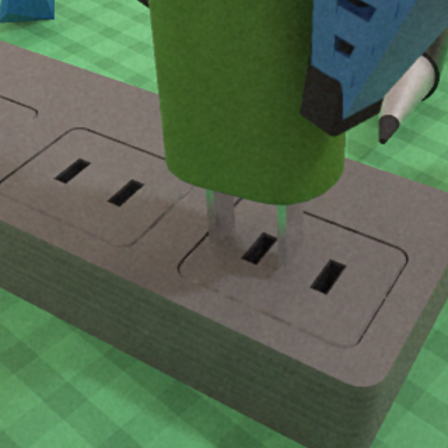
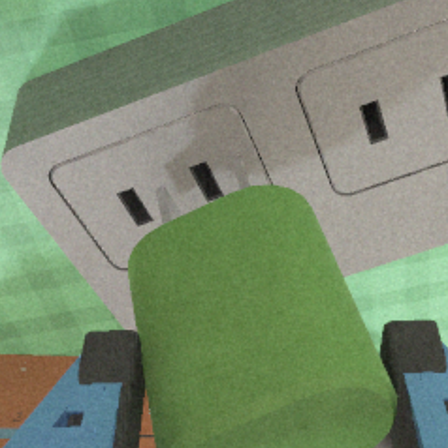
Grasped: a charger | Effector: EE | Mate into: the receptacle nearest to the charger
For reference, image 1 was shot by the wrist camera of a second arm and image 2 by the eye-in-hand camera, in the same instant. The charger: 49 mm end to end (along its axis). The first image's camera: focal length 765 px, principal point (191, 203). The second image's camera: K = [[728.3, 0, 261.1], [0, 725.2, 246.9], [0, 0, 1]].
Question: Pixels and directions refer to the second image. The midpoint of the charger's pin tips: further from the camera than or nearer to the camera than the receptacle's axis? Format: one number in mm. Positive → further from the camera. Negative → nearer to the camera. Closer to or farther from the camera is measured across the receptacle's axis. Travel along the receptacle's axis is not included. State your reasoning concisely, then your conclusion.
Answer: The second image: leading end at (203, 181), receptacle at (170, 194)
The first image: leading end at (255, 245), receptacle at (293, 262)
Let g be the gap along the axis, d the offset away from the second image's camera, and s the offset to the right in the second image
s ≈ 5.4 mm
In the second image it looks -1.9 mm out along the axis: 0.63 g + 0.78 d - 0.03 s = -1.9
In the first image it looks -6.5 mm across the axis (right is positive): 0.68 d - 0.73 s = -6.5
Solving: g = 1.9 mm, d = -3.8 mm
Answer: -3.8

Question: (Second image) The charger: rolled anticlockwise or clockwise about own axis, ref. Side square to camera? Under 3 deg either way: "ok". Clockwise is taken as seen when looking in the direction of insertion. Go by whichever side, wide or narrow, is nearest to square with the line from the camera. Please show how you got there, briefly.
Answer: Across its leading end, its midline runs from (163, 200) to (243, 163)
Square to the camera, that would run from (160, 194) to (246, 169)
So it's rolled about 11° anticlockwise
Answer: Anticlockwise

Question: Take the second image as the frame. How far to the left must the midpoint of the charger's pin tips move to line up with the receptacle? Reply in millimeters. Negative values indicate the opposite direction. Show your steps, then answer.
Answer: Leading end at (203, 181), receptacle at (170, 194)
Gap along the axis ≈ 1.9 mm
Pushed straight in, it lands at (202, 174)
Its miss has a component of 33.2 px to the right
Scale that way ≈ 6.21 px/mm
Offset = 33.2 / 6.21 = 5.3 mm
Answer: +5.3

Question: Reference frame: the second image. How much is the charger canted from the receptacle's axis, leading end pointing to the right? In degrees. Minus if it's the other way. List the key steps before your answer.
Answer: Leading end at (203, 181)
30 mm back along its center line: (246, 323)
If it were straight, that would be at (216, 325)
The difference has a component of 29.4 px to the right
At about 7.72 px/mm, that's 29.4 / 7.72 = 3.8 mm
Its tail end leans asin(3.8 / 30) = 7° that way, so its leading end points to the left
Answer: -7

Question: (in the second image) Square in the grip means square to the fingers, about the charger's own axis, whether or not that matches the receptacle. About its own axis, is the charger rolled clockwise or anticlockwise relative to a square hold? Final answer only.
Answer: Anticlockwise
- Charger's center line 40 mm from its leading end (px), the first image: (248, 13)
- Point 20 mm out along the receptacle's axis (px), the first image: (304, 165)
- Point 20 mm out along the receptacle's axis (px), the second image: (174, 282)
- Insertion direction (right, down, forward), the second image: [-0.12, -0.68, 0.72]
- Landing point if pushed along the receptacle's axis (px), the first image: (255, 253)
